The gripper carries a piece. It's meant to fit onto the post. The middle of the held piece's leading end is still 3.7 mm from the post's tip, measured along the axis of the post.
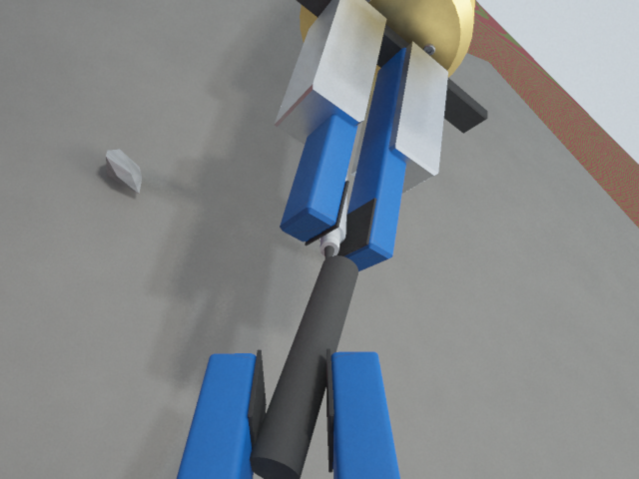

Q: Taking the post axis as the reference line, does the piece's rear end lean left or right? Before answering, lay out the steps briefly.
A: Leading end at (340,269)
50 mm back along its center line: (283,440)
If it were straight, that would be at (332,430)
The difference has a component of 48.6 px left
At about 5.25 px/mm, that's 48.6 / 5.25 = 9.3 mm
Its rear end leans asin(9.3 / 50) = 11° that way, so its leading end points right
Answer: Left
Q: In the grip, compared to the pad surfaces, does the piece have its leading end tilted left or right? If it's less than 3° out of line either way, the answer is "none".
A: Right
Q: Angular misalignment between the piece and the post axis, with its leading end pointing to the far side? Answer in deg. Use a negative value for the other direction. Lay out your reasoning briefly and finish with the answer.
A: If it were straight, the piece would be seen about 37° from end-on
It's seen about 45° from end-on
Its rear end leans 45 - 37 = 8° to the far side, so its leading end points to the near side
Answer: -8
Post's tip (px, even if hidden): (328,260)
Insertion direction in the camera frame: [0.07, -0.54, 0.84]
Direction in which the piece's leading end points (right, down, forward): [0.26, -0.63, 0.74]
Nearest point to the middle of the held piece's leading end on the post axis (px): (327,268)
